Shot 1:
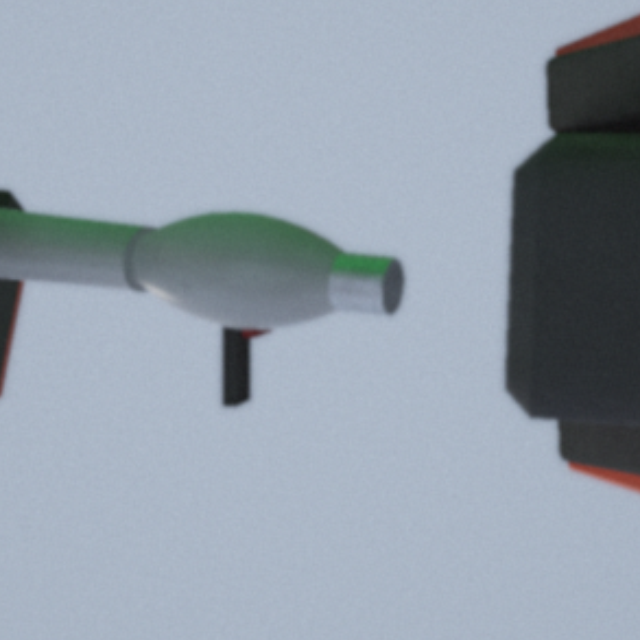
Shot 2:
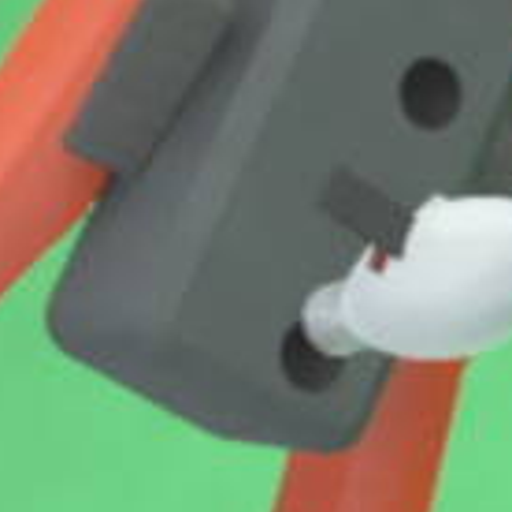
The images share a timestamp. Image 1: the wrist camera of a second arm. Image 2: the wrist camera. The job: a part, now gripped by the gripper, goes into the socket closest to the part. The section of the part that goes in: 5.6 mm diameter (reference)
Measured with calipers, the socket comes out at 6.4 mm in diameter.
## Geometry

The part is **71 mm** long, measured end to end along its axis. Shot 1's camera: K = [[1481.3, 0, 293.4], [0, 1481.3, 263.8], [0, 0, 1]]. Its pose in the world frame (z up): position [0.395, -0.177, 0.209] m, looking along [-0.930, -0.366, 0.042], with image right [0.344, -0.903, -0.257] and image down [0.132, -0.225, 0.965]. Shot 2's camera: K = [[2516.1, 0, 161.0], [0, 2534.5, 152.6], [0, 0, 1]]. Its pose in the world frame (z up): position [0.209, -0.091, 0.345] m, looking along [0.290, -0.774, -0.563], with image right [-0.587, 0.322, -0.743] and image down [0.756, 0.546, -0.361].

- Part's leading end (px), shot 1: [393, 287]
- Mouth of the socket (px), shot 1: [512, 238]
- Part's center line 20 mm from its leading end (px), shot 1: [208, 266]
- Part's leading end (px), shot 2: [331, 322]
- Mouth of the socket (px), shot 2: [313, 354]
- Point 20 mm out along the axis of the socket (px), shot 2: [432, 364]
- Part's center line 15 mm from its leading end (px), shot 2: [446, 282]
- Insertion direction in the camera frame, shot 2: [-0.42, 0.04, 0.91]
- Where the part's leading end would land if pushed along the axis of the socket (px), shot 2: [270, 318]
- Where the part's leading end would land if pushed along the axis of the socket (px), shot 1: [511, 293]
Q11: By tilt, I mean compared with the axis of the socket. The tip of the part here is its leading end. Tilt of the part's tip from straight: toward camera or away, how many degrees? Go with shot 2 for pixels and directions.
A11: Toward, 7°
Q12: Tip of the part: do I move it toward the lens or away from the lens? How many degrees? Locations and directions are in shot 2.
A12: Away from the lens, 7°
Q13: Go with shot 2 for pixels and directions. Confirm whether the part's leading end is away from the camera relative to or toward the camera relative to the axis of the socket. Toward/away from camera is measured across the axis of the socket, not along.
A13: Toward
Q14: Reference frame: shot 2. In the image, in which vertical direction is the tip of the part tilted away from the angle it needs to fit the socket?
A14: Down
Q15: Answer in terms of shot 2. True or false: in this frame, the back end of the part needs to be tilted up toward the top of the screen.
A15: False
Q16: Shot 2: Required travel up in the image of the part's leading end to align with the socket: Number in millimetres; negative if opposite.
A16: -2.8
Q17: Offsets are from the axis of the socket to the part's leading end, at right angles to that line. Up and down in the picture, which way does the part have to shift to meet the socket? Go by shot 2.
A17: Down
